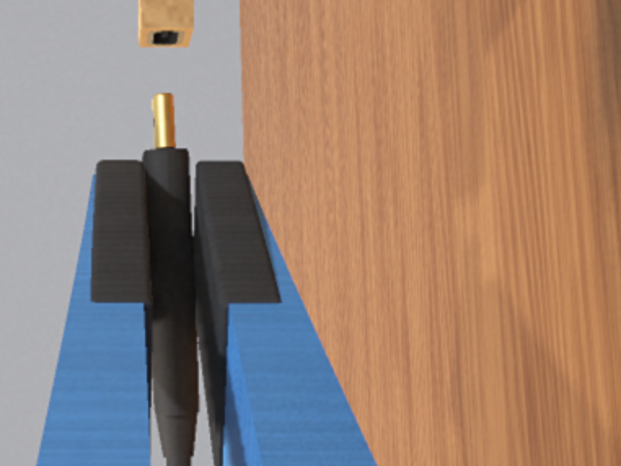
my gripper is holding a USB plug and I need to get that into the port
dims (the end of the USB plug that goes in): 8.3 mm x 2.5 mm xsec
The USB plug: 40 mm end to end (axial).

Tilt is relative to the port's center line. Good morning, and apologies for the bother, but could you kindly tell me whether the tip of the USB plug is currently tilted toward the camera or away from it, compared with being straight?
Toward

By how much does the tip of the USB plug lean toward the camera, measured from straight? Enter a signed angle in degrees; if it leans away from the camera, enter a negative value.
3°

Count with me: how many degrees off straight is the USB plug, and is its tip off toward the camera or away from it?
3 degrees, toward the camera.

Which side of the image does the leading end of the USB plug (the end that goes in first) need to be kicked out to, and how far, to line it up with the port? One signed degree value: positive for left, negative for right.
-2°

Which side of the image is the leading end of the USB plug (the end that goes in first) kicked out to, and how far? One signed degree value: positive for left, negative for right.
2°
